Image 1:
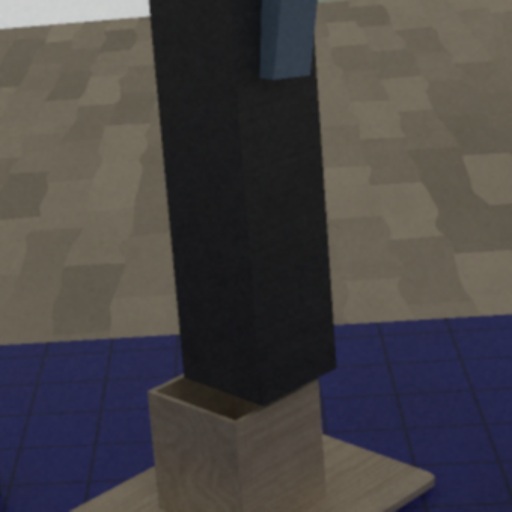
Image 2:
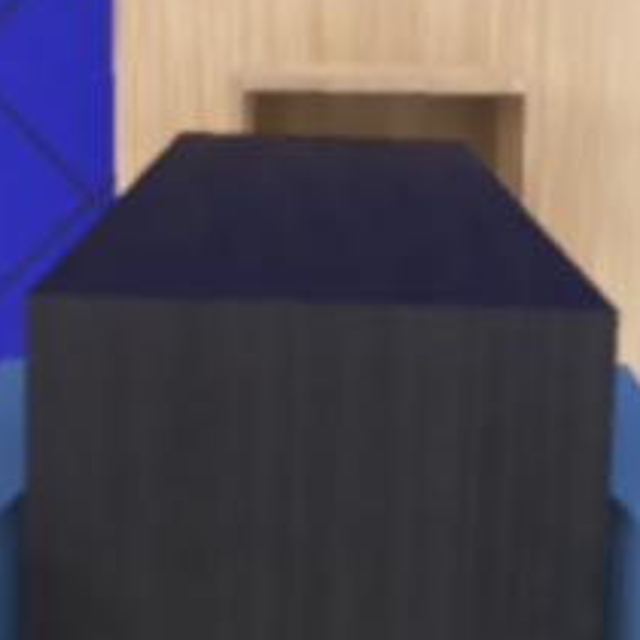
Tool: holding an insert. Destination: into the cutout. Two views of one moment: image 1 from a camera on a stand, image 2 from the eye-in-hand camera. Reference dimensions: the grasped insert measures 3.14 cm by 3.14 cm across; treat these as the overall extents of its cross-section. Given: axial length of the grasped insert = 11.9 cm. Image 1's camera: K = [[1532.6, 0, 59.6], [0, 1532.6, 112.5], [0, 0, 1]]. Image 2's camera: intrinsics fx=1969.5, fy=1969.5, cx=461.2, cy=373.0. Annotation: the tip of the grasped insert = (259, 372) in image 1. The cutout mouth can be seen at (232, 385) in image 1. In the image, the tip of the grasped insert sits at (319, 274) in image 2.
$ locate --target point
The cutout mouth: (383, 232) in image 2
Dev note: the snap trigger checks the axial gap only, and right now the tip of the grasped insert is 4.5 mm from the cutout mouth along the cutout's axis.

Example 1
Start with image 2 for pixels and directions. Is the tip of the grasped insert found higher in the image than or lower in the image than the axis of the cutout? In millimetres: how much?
lower, 4.2 mm
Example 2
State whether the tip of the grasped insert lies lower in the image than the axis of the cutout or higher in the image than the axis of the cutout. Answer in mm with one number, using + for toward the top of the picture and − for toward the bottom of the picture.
-4.2
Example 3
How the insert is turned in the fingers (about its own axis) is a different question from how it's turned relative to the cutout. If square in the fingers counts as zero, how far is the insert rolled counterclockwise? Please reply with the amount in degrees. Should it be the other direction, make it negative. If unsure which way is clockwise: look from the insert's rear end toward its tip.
-1.2
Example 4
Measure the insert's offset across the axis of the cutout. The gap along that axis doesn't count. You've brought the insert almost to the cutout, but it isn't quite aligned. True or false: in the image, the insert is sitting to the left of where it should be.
True
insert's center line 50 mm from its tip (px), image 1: (246, 210)
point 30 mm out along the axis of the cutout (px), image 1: (224, 290)
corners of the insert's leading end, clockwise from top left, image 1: (183, 377), (257, 342), (336, 368), (262, 406)
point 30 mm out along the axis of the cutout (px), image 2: (392, 269)
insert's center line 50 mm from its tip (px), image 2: (318, 355)
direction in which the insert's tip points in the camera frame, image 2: [-0.07, -0.19, 0.98]
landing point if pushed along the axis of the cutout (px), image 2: (319, 269)
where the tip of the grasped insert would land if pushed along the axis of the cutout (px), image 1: (261, 387)
